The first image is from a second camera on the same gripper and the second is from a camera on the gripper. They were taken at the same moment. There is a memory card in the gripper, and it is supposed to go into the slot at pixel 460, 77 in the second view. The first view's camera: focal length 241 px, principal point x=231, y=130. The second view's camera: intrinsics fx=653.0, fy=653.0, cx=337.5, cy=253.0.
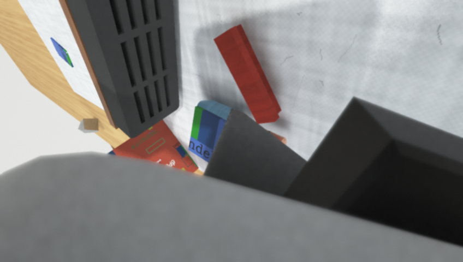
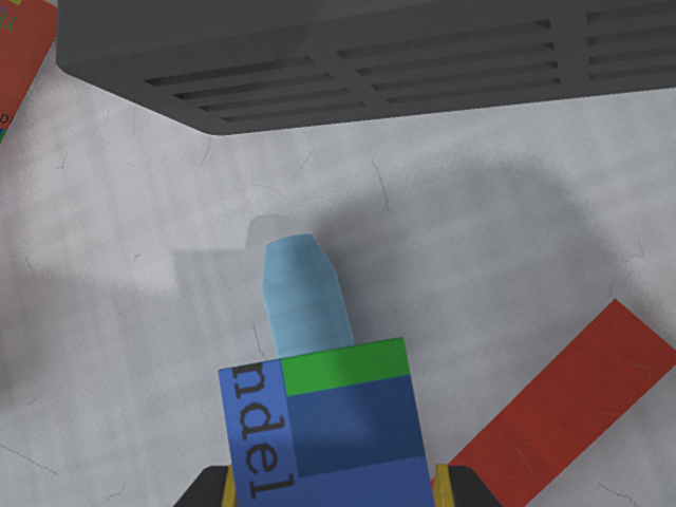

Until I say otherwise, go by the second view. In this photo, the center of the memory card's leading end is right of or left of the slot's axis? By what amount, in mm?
Left, 19.7 mm
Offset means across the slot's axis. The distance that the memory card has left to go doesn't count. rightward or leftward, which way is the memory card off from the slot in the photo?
leftward
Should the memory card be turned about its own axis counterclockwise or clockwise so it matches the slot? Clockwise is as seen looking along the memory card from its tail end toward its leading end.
Counterclockwise
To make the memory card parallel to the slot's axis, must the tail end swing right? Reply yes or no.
No
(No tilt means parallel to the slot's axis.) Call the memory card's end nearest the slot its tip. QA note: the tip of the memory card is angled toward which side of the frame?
Left
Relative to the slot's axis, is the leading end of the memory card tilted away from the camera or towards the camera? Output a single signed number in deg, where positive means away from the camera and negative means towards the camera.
+2
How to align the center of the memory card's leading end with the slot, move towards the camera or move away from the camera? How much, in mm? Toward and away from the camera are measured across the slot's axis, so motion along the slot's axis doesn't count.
Away, 2.7 mm
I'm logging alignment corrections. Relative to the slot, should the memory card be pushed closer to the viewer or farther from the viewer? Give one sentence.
It should be pushed farther from the viewer.
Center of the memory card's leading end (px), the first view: x=192, y=128
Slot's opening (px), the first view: x=152, y=55
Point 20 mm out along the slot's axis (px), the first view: x=180, y=74
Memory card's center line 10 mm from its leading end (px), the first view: x=208, y=137
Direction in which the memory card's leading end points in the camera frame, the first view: [-0.79, -0.42, 0.45]
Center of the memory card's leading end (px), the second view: x=311, y=352
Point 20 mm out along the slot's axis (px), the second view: x=462, y=224
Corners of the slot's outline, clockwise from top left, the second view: x=369, y=84, x=557, y=61, x=558, y=68, x=376, y=91
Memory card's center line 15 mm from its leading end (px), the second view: x=331, y=471
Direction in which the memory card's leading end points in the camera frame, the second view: [-0.17, -0.98, 0.12]
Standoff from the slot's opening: 36.7 mm
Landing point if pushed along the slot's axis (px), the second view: x=312, y=73
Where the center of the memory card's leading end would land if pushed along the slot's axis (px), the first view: x=143, y=90
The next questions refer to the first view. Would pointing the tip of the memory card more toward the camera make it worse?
No
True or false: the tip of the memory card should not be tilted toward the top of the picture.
False
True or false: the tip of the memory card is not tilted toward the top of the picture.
True
